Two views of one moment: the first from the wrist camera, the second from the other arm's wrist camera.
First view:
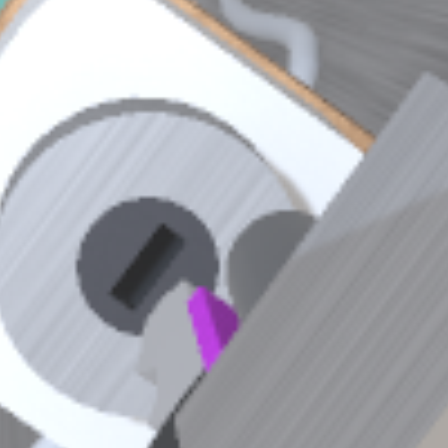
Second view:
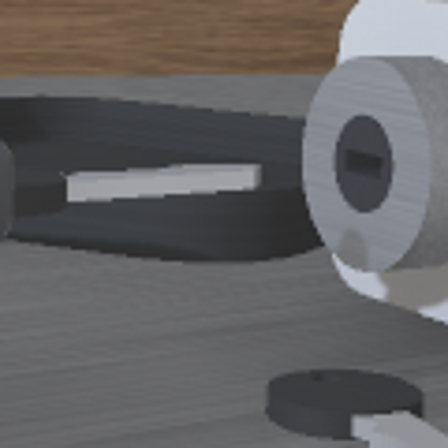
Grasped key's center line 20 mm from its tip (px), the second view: (127, 182)
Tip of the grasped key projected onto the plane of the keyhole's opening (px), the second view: (363, 169)
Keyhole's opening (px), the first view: (148, 267)
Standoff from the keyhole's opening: 19 mm
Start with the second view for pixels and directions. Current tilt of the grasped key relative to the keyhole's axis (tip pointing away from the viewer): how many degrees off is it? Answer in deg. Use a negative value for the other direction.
0
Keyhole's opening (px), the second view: (363, 163)
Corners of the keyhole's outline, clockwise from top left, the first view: (161, 222), (187, 241), (134, 311), (108, 293)
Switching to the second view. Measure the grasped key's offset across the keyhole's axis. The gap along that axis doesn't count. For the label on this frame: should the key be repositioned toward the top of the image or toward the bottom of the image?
Top
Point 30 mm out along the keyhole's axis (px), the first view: (166, 345)
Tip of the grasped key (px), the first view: (165, 316)
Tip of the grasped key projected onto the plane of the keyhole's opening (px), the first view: (154, 271)
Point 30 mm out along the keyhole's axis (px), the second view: (183, 172)
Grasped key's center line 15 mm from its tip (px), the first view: (179, 361)
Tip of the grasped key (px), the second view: (255, 174)
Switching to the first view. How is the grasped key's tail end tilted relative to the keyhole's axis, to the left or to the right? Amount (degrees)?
1° right
